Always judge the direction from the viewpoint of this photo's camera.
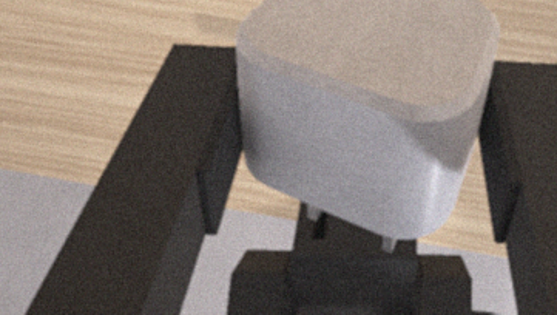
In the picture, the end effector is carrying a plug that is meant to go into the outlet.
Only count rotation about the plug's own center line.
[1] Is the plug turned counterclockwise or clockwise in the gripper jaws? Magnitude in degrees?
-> clockwise, 21.4°

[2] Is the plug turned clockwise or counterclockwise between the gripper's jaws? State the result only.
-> clockwise
